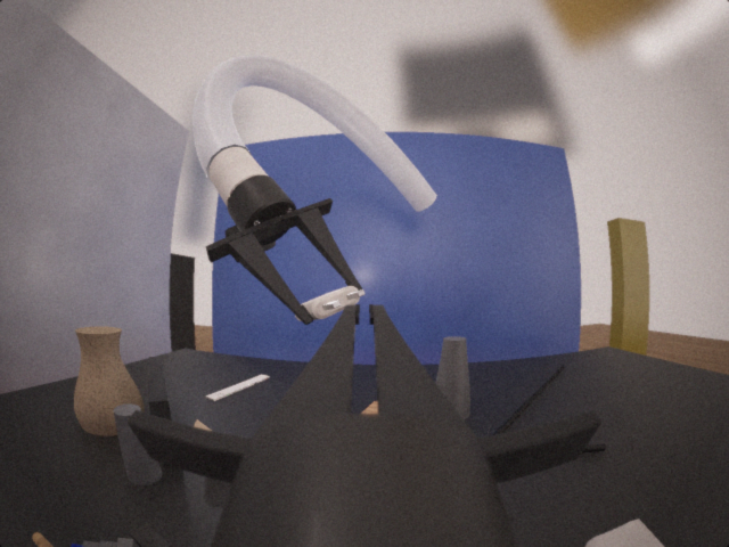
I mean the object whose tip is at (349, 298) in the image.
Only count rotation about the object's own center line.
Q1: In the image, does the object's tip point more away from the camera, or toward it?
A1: toward
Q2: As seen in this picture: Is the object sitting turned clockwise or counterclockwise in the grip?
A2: clockwise
